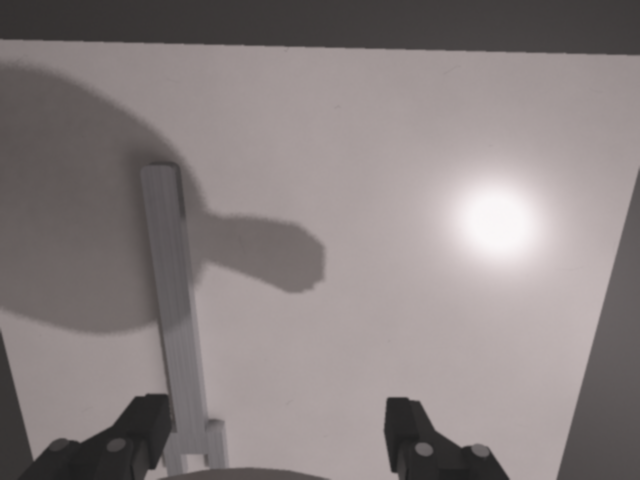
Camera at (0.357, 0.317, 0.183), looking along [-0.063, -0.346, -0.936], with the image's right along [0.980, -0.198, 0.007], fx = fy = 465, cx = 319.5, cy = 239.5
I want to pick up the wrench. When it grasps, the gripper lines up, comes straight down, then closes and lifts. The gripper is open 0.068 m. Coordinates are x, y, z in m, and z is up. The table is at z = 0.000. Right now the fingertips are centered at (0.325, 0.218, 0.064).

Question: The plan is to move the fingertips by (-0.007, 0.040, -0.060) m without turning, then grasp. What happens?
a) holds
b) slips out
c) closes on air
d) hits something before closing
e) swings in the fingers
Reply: d

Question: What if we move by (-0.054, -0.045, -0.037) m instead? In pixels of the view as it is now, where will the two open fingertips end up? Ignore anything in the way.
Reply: (108, 453) and (266, 455)

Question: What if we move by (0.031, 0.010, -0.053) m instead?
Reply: (273, 291) and (438, 294)

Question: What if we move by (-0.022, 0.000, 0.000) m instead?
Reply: (103, 423) and (315, 426)
